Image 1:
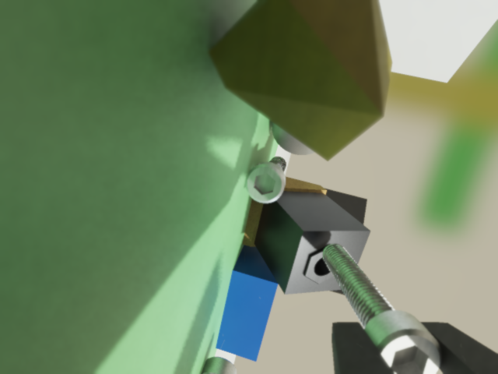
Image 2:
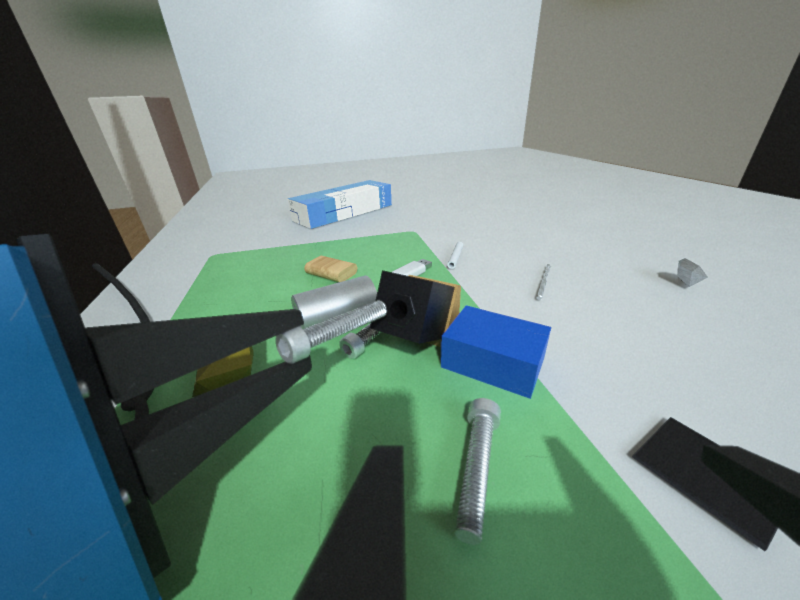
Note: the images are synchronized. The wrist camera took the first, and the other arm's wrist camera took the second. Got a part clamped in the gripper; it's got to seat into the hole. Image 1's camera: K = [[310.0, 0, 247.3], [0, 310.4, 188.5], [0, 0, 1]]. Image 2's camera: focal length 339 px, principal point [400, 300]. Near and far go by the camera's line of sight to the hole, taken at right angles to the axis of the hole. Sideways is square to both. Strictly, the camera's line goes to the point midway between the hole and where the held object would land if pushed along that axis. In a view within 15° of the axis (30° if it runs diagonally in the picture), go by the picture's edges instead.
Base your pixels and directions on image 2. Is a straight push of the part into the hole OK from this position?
No. Tilt the part's rear end 18 deg toward the top of the picture and 15 deg to the near side, pivoting on its tip. Move the part 9.5 mm to the near side. Then guide it straight in.
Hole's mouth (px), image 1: [325, 265]
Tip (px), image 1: [333, 254]
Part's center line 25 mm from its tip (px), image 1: [354, 282]
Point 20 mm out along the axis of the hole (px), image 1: [352, 297]
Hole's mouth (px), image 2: [398, 309]
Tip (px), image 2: [380, 308]
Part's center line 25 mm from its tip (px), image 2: [347, 322]
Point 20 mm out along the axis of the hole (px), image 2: [381, 309]
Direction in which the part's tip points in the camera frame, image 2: [0.64, -0.26, 0.72]
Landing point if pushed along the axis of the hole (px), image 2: [383, 308]
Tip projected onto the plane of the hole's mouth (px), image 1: [328, 248]
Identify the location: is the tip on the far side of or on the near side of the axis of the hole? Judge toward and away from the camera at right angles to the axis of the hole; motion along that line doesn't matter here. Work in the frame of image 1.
Near side
